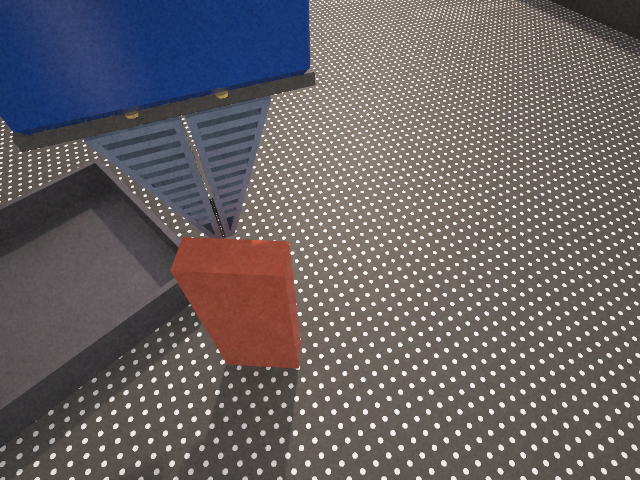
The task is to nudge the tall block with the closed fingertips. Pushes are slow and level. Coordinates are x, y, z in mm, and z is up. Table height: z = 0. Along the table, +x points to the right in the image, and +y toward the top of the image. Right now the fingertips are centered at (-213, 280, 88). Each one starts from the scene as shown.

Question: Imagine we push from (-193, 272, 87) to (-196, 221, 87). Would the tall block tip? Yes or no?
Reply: Yes

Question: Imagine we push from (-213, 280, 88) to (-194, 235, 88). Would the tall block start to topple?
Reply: Yes.
